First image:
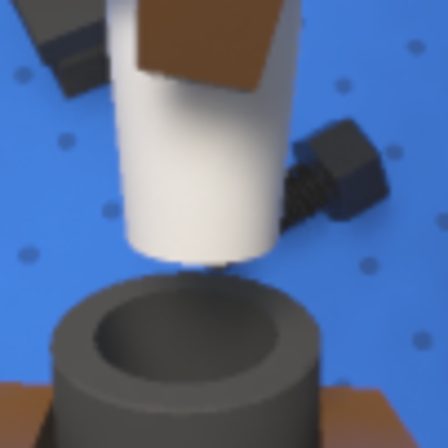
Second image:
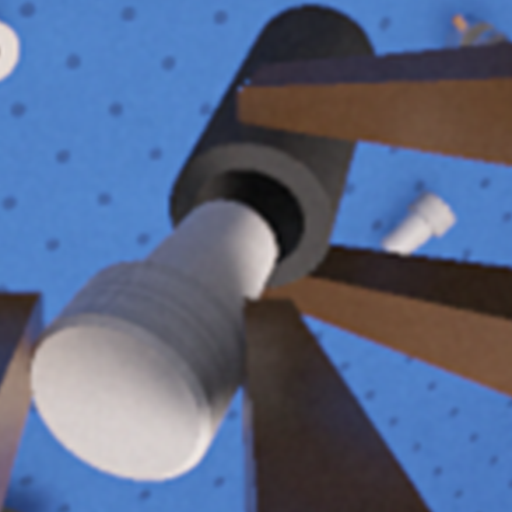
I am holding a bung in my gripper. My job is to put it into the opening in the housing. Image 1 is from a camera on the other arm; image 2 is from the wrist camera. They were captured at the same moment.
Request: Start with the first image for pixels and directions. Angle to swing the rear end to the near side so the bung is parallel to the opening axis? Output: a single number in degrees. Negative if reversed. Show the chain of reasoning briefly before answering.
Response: Tip at (202, 237)
10 mm back along its center line: (203, 136)
If it were straight, that would be at (201, 141)
The difference has a component of 5.6 px to the far side
At about 4.2 px/mm, that's 5.6 / 4.2 = 1.3 mm
Its rear end leans asin(1.3 / 10) = 7° that way, so its tip points to the near side
Answer: 7
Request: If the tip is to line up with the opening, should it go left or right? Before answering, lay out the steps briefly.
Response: Tip at (202, 237), opening at (186, 333)
Gap along the axis ≈ 10.3 mm
Pushed straight in, it lands at (203, 330)
Its miss has a component of 17.2 px right
Scale that way ≈ 10.12 px/mm
Offset = 17.2 / 10.12 = 1.7 mm
Answer: Left
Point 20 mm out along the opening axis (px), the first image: (183, 147)
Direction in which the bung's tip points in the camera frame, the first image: [-0.03, 0.94, 0.34]
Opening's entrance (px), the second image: (248, 218)
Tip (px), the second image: (229, 243)
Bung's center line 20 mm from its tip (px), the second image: (176, 316)
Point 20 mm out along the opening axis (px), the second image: (219, 288)
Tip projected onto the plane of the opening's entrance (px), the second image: (243, 209)
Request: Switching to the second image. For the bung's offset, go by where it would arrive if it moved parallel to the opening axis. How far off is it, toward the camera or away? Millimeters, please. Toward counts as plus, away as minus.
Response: +1.3 mm
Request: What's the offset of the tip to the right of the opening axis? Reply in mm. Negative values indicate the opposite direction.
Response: -1.3
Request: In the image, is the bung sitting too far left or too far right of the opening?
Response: Left
